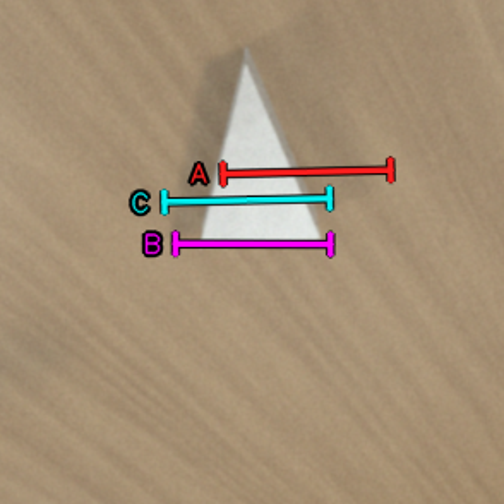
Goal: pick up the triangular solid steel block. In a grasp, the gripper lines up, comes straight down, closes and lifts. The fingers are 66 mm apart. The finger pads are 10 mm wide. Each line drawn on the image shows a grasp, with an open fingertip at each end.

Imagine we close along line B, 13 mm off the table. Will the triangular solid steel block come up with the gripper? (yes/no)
no
